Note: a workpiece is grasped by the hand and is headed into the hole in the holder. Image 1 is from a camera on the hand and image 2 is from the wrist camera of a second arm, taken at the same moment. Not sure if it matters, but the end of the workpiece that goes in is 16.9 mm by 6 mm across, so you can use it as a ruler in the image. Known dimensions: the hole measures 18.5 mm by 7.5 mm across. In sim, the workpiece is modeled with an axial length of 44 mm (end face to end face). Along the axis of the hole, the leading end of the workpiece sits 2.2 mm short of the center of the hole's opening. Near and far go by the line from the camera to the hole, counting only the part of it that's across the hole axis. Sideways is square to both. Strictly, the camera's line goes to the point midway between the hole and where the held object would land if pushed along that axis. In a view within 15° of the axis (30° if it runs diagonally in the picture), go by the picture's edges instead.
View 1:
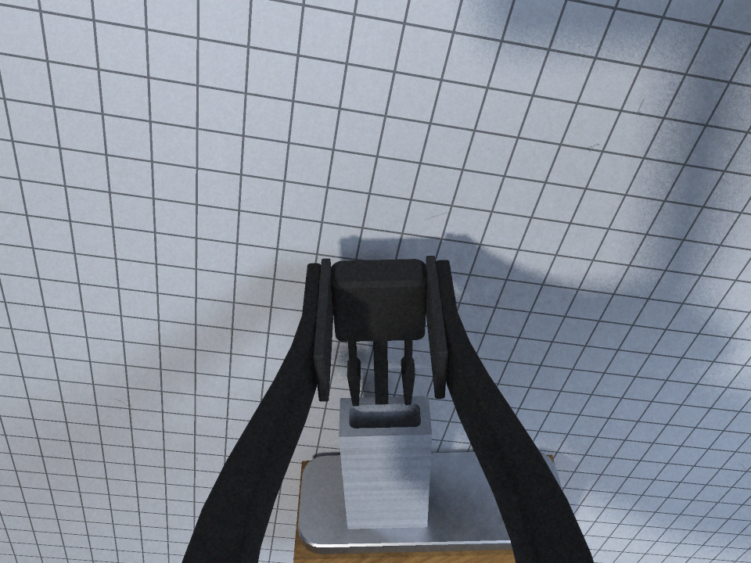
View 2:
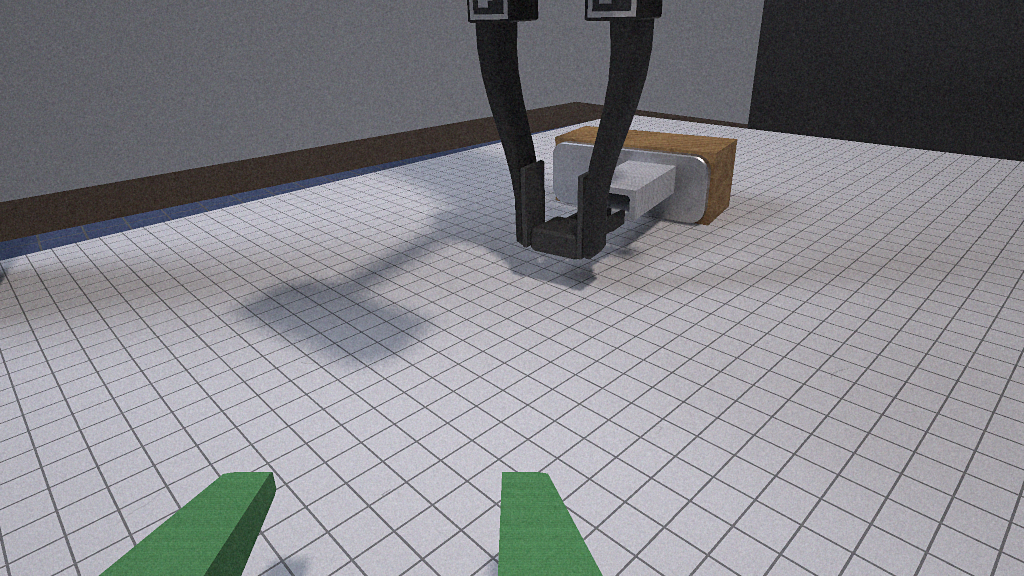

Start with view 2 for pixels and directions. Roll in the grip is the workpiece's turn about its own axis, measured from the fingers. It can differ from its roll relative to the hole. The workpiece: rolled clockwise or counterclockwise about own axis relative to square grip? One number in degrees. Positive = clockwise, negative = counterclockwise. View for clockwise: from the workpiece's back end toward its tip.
0
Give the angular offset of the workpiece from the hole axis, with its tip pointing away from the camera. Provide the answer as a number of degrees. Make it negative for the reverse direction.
1
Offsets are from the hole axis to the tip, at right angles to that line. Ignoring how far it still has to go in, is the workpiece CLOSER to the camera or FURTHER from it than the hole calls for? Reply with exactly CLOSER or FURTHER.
FURTHER
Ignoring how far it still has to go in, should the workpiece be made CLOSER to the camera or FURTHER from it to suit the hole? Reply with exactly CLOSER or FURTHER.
CLOSER
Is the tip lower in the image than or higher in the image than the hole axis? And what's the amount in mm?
Lower, 4.1 mm
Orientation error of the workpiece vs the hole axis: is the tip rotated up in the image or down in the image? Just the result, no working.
Down
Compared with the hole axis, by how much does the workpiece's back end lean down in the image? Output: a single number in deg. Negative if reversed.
-2
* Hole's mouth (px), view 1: x=384, y=415
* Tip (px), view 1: x=381, y=396
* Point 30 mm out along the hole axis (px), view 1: x=383, y=332
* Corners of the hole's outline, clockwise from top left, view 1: x=349, y=405, x=419, y=403, x=421, y=426, x=348, y=428
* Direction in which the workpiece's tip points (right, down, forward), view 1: [0.02, 0.74, 0.67]
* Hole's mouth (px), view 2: x=609, y=201
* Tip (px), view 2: x=607, y=214
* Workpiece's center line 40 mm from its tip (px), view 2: x=558, y=241
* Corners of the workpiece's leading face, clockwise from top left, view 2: x=591, y=204, x=625, y=209, x=624, y=223, x=591, y=218
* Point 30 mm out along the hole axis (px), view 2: x=573, y=222
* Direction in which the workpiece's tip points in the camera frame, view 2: [0.56, -0.34, 0.75]
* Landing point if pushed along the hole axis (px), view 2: x=610, y=212
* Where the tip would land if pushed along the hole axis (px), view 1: x=381, y=401
